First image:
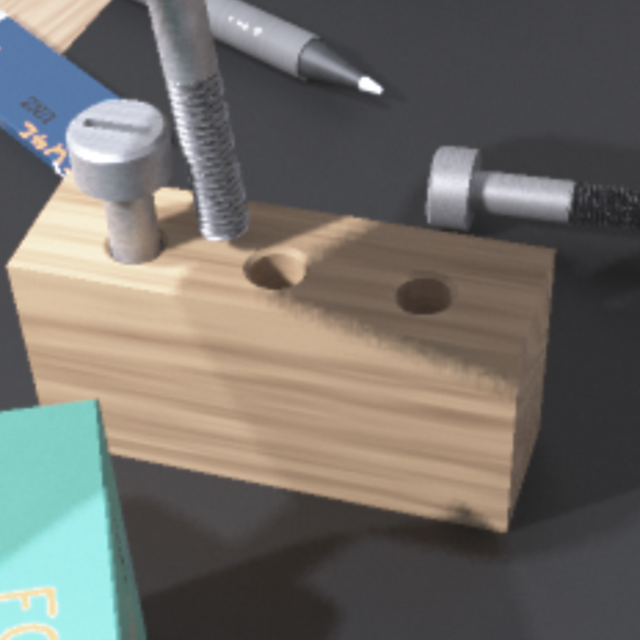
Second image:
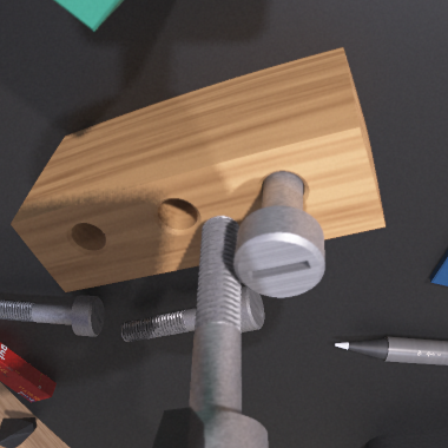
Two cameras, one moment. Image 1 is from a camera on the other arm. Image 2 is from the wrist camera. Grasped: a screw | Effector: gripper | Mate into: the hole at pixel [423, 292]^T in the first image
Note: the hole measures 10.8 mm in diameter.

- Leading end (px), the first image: [225, 227]
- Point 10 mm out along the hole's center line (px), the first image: [424, 249]
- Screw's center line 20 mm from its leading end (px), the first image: [206, 137]
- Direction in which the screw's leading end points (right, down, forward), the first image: [0.14, 0.65, 0.74]
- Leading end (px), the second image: [221, 229]
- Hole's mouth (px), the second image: [87, 239]
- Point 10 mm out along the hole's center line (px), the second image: [76, 264]
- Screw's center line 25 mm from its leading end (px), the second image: [218, 304]
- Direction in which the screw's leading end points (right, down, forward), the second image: [0.00, -0.65, 0.76]
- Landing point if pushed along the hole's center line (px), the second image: [223, 219]
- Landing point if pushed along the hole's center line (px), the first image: [227, 244]
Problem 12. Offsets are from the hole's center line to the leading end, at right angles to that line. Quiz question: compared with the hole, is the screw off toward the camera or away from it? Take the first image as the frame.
Away from it
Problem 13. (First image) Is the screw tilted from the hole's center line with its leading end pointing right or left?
Right
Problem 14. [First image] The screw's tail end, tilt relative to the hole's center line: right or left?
Left
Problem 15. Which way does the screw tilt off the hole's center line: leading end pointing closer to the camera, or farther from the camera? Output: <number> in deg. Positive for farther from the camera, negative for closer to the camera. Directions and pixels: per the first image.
-2.0
